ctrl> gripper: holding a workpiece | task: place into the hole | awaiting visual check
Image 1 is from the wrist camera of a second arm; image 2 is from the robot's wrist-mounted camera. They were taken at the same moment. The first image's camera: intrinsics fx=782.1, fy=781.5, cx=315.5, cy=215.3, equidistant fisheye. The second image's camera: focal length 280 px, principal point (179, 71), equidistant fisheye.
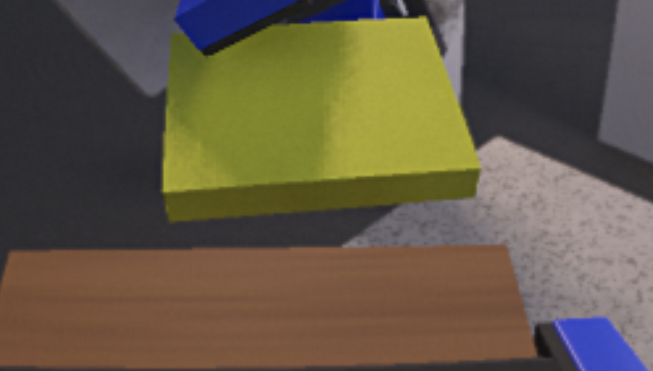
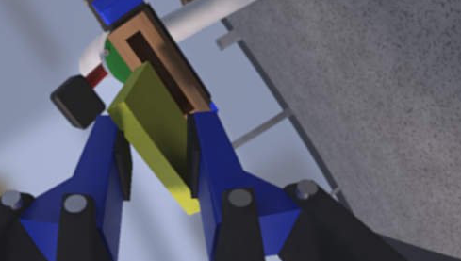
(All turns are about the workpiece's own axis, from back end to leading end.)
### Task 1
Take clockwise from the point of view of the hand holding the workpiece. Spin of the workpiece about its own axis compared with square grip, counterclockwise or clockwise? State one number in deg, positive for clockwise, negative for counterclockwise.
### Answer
-30.3
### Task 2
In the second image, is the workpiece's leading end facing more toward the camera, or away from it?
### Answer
Away
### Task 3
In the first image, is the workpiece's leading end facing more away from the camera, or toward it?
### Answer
Toward
